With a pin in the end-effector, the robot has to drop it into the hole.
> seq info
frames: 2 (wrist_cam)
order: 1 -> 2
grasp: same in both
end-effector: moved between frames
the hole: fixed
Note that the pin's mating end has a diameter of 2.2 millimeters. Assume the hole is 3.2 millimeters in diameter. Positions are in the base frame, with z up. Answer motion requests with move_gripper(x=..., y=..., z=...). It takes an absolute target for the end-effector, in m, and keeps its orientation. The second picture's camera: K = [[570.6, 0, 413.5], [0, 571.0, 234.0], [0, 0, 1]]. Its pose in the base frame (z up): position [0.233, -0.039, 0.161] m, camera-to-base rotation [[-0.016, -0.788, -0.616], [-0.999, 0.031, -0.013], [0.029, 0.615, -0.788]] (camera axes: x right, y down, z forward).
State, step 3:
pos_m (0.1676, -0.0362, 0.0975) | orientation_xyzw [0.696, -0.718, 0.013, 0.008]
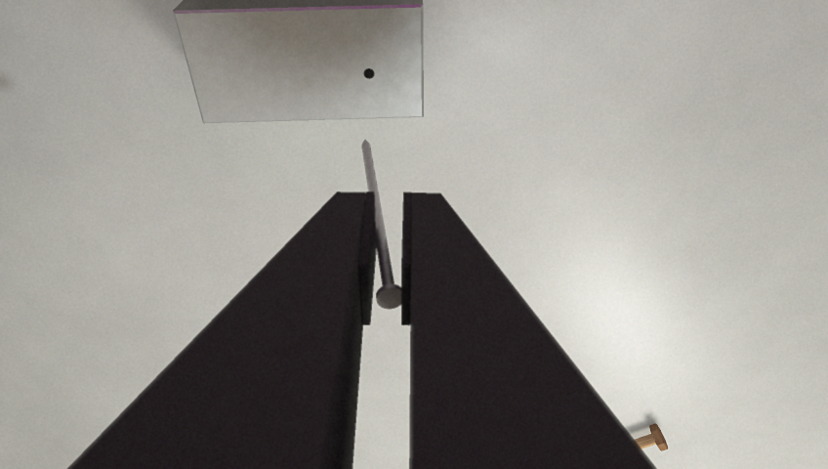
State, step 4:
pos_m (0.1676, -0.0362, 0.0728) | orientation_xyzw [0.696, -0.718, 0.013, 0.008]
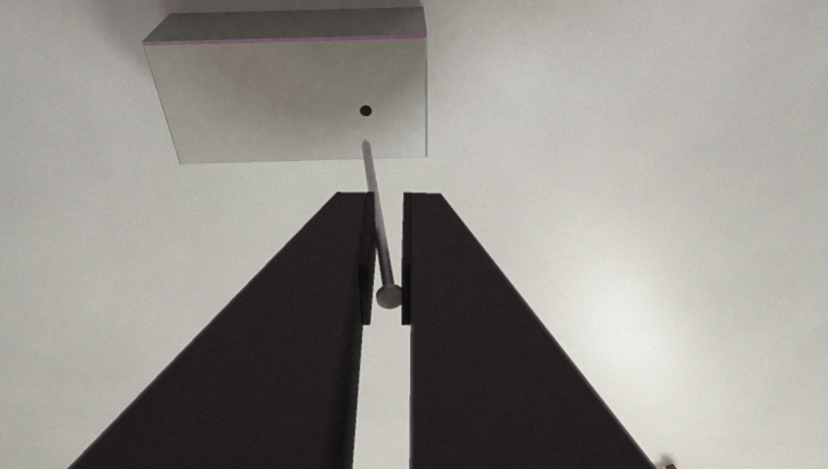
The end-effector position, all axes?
(0.1676, -0.0362, 0.0728)
